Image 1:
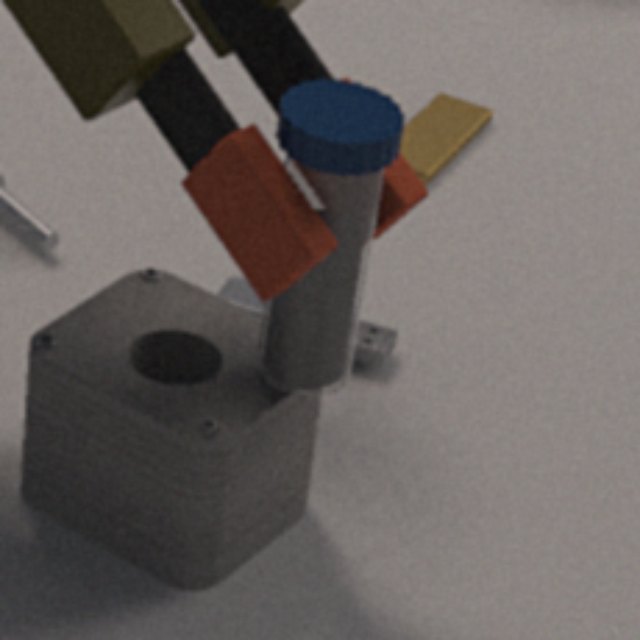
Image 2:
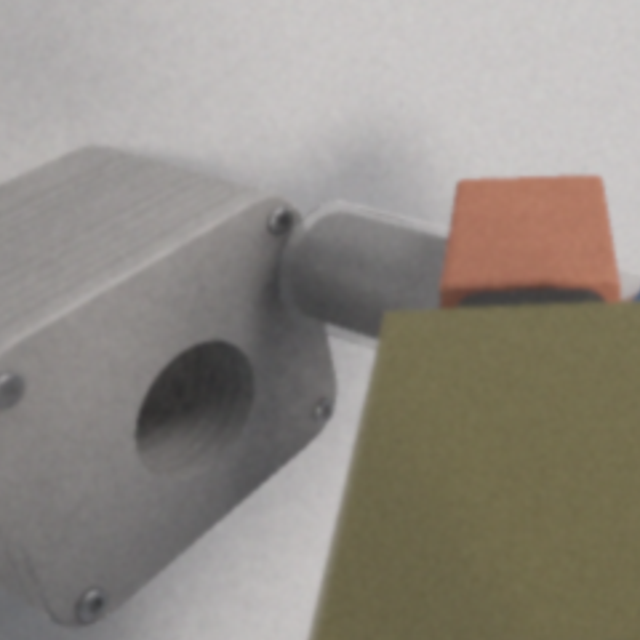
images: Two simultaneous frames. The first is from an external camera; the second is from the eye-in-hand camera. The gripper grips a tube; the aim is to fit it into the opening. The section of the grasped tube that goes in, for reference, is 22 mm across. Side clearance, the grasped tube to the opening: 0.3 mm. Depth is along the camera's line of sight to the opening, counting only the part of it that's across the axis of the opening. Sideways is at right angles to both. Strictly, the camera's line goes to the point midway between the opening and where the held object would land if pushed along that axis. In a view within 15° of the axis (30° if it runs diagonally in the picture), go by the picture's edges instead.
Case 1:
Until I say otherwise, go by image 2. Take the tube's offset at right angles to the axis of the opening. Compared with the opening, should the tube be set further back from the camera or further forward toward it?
Further forward

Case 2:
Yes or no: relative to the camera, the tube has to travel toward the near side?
Yes

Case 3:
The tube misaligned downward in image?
No

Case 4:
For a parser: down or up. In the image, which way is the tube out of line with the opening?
up

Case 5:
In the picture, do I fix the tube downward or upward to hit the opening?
Fix it downward in the picture.
